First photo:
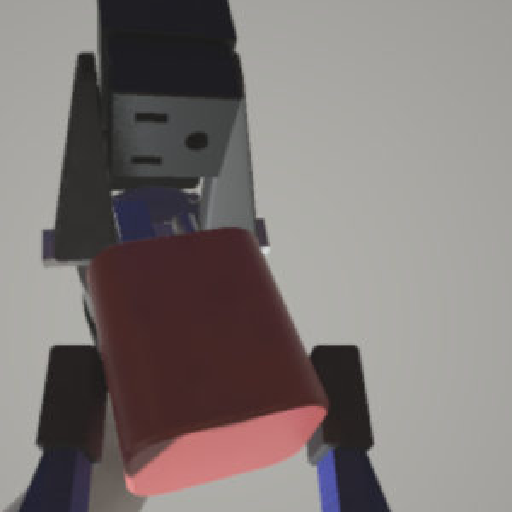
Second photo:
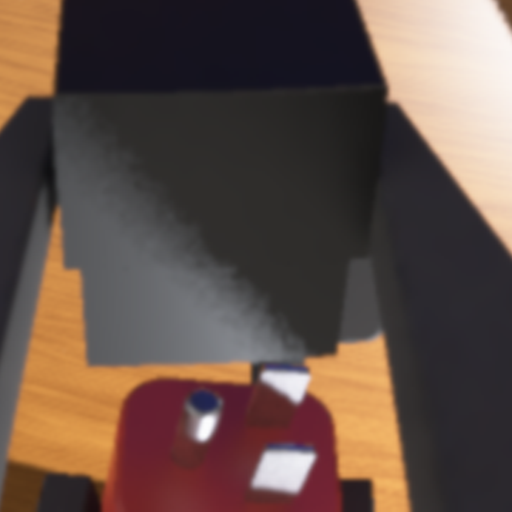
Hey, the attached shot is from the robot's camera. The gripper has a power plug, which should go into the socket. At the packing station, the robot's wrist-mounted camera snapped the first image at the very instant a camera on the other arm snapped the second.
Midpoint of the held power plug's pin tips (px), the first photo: (154, 223)
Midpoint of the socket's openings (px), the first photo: (172, 140)
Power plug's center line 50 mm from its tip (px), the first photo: (225, 453)
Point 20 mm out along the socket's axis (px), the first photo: (182, 211)
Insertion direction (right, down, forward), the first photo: [-0.13, -0.90, 0.41]
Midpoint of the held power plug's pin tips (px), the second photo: (249, 404)
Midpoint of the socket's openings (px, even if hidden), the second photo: (205, 289)
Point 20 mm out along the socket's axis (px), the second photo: (202, 394)
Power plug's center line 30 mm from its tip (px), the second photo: (214, 500)
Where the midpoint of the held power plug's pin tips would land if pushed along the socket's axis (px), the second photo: (257, 286)
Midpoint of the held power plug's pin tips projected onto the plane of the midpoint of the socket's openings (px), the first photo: (145, 139)
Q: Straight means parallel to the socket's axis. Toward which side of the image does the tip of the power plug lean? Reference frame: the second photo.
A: Right
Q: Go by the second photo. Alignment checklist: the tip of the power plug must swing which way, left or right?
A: left
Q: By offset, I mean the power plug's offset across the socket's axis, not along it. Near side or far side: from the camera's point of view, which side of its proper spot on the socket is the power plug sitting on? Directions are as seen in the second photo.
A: Far side
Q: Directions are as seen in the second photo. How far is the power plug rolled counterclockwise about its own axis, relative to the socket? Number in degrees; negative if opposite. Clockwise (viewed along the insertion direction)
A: 3.9
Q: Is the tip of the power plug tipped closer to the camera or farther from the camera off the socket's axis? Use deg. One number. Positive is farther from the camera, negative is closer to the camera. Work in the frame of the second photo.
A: -7.7
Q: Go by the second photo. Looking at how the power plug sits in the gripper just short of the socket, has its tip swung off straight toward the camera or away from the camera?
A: Its tip has swung 7.7° toward the camera.
